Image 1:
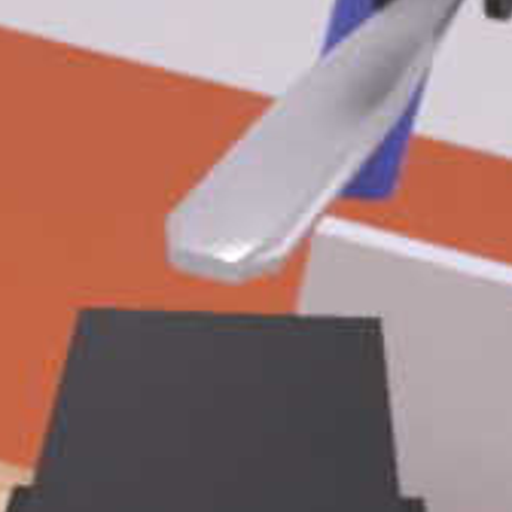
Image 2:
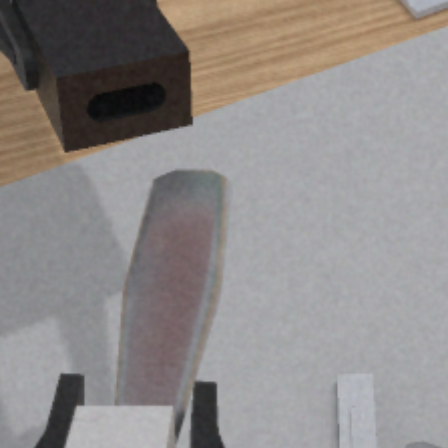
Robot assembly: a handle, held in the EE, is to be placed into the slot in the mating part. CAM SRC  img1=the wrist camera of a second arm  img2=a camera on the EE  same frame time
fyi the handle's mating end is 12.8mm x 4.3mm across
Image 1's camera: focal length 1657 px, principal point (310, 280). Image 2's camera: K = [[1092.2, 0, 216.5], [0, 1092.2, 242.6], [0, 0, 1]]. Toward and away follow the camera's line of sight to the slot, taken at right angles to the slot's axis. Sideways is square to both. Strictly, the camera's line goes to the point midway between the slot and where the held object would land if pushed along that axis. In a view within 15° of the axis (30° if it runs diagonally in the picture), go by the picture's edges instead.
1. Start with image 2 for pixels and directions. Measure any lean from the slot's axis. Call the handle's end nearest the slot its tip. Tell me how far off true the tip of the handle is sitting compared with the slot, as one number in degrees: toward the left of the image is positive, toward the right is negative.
-17°

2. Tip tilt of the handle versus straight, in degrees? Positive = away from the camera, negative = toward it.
+20°

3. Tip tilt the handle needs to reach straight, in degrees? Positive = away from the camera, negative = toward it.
-20°

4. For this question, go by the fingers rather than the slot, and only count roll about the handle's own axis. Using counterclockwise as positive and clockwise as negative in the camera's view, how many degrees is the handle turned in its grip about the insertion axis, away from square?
+7°

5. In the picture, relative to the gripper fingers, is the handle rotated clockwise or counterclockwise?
It's rotated counterclockwise.

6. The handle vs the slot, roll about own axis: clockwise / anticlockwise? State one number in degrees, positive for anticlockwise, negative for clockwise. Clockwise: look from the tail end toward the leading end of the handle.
0
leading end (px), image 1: (204, 265)
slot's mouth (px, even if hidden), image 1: (228, 396)
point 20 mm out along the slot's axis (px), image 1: (236, 290)
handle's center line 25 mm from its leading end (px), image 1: (311, 141)
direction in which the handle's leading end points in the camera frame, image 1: [-0.40, 0.53, -0.75]
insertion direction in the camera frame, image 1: [0.01, 0.42, -0.91]
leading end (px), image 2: (193, 177)
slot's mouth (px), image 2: (126, 102)
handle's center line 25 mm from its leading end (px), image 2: (178, 255)
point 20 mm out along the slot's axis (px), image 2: (163, 164)
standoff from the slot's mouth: 25.1 mm
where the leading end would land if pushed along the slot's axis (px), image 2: (144, 98)
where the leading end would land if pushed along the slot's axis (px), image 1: (189, 394)
